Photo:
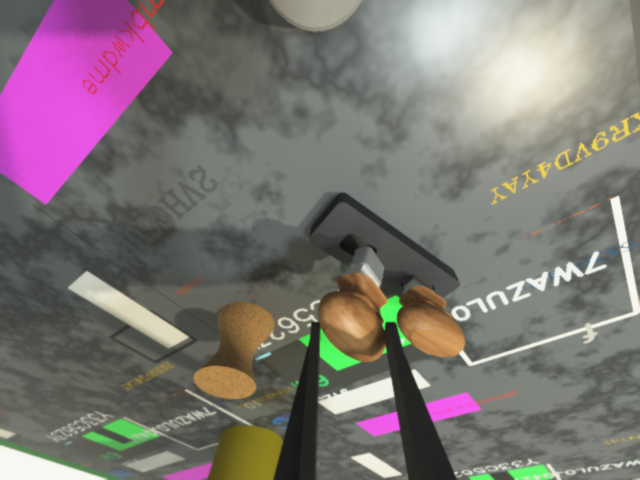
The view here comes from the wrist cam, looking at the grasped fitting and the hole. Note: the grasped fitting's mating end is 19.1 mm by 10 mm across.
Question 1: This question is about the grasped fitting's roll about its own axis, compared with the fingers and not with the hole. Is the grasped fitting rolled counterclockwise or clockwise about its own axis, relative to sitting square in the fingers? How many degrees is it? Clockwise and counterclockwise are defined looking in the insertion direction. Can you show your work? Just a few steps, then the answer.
Across its tip, its midline runs from (362, 260) to (377, 257)
Square in the fingers, that would run from (361, 257) to (378, 260)
So it's rolled about 33° counterclockwise
Final answer: Counterclockwise, 33°
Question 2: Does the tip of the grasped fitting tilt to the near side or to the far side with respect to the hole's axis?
Near side
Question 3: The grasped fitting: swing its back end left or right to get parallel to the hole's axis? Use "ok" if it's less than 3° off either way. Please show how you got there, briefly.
Tip at (369, 259)
50 mm back along its center line: (348, 345)
If it were straight, that would be at (379, 336)
The difference has a component of 31.4 px left
At about 2.43 px/mm, that's 31.4 / 2.43 = 12.9 mm
Its back end leans asin(12.9 / 50) = 15° that way, so its tip points right
Final answer: Right
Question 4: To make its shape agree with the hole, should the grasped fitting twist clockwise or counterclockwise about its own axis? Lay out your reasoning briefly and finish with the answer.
Across its tip, its midline runs from (362, 260) to (377, 257)
Matched to the hole, that would run from (364, 262) to (375, 255)
So it's rolled about 23° clockwise
Final answer: Counterclockwise
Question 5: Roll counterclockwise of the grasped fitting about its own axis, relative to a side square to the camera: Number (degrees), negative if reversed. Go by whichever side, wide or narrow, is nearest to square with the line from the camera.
36
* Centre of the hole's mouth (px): (358, 248)
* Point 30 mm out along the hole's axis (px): (360, 284)
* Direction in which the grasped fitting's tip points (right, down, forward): [0.27, -0.71, 0.65]
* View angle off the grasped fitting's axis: 49°
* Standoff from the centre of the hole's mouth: 10.8 mm
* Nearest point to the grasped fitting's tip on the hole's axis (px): (359, 260)
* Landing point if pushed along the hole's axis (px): (368, 247)
